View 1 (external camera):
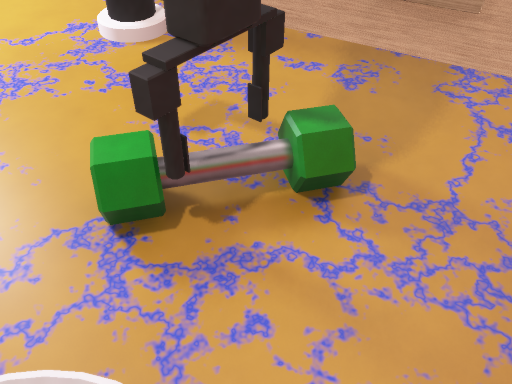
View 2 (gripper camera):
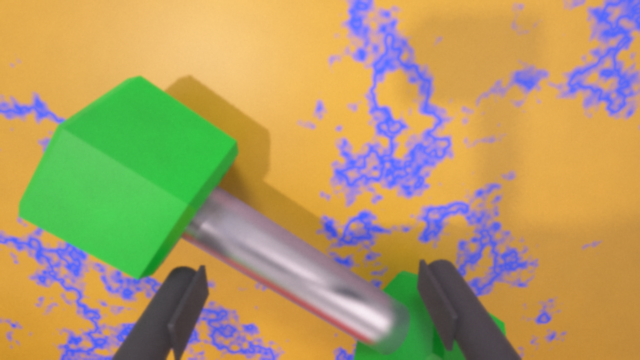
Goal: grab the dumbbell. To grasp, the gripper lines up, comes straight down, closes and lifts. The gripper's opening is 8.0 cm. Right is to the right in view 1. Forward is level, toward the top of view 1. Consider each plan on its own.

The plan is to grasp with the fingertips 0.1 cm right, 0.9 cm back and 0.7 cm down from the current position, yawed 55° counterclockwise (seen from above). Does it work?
No.

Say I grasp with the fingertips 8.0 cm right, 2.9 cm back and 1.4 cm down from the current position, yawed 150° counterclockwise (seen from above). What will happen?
A finger catches its edge, and pushes it aside.

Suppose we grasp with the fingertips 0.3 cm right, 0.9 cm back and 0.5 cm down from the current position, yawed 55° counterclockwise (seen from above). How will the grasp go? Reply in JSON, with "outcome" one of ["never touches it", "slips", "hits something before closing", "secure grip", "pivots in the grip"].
{"outcome": "slips"}

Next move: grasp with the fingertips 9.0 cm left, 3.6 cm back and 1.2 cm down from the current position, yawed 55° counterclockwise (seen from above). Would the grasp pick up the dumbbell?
No.

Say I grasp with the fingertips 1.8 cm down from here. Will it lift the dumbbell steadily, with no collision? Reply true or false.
false

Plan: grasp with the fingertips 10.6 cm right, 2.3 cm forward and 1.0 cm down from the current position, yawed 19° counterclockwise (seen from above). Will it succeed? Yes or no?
No
